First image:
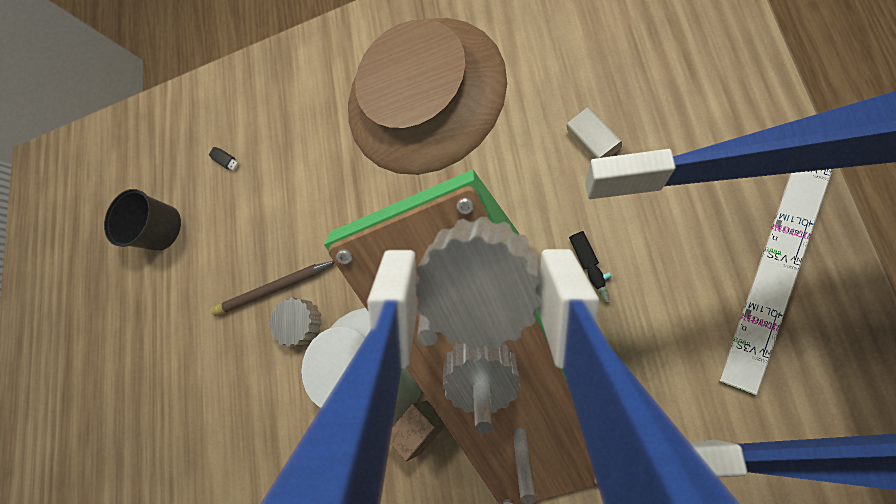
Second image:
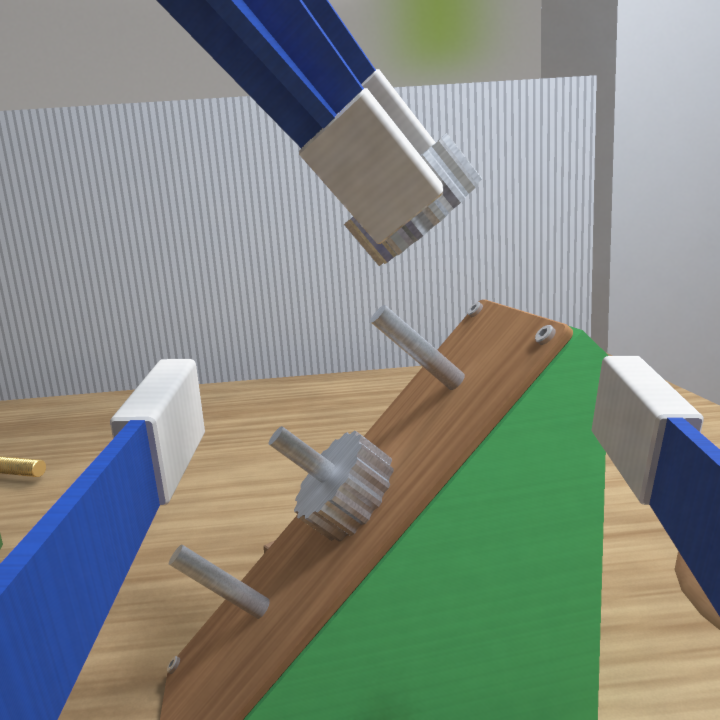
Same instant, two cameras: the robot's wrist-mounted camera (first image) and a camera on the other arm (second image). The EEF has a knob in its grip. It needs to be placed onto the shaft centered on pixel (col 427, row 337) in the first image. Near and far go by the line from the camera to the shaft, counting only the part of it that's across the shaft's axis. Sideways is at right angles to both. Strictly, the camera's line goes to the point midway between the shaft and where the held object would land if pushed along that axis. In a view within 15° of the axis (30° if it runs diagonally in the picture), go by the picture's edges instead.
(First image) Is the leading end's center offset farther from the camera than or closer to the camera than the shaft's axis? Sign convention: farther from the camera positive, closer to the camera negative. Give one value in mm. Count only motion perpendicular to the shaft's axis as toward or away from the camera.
-34.7
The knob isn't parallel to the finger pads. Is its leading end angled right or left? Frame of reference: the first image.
right
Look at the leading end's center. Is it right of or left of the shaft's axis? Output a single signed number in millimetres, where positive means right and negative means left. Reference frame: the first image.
+16.2
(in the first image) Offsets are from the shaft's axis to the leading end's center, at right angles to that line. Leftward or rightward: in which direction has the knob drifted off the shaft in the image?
Rightward
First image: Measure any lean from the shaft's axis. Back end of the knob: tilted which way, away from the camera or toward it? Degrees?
Toward the camera, 5°
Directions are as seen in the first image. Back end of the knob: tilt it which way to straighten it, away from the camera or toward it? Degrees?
Away from the camera, 5°
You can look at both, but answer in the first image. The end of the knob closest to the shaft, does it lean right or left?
It leans right.
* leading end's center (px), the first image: (481, 272)
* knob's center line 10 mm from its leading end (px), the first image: (477, 289)
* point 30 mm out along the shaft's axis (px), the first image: (421, 406)
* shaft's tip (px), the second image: (377, 313)
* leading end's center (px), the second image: (428, 222)
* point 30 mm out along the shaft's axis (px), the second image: (302, 248)
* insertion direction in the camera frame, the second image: [0.74, 0.61, 0.29]
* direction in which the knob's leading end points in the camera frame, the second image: [0.65, 0.73, 0.19]
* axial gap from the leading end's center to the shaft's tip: 13.2 mm
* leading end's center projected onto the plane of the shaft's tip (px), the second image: (465, 257)
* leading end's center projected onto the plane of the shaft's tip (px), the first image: (479, 248)
